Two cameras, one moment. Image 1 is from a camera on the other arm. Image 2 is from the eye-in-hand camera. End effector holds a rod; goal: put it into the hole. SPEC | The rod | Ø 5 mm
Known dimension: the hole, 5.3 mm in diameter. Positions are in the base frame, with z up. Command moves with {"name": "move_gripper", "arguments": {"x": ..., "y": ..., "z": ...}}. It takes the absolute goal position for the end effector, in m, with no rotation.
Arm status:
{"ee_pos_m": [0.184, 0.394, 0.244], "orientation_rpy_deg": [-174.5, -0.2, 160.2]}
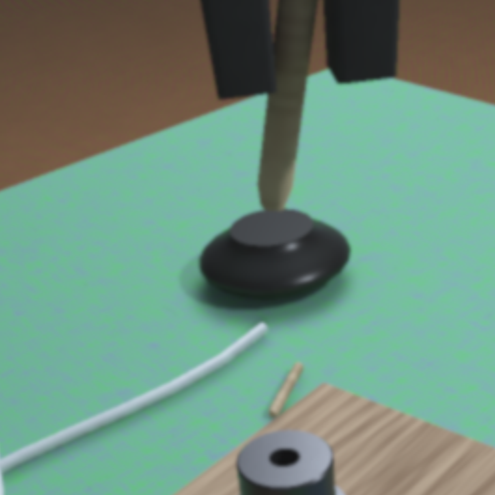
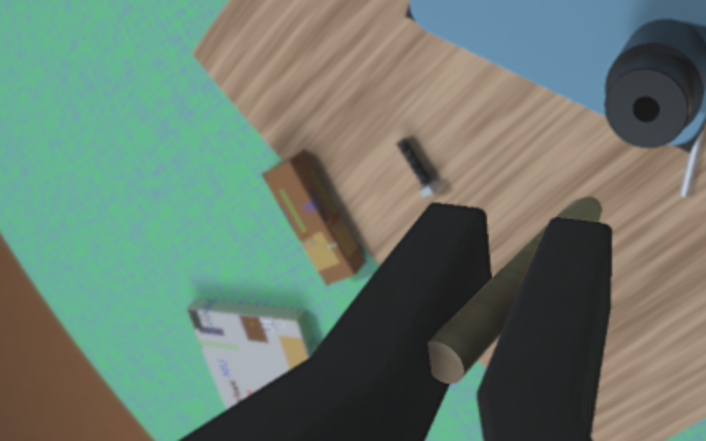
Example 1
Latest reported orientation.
[-174.5, -0.2, 160.2]
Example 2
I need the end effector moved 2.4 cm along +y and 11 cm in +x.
{"name": "move_gripper", "arguments": {"x": 0.294, "y": 0.418, "z": 0.244}}
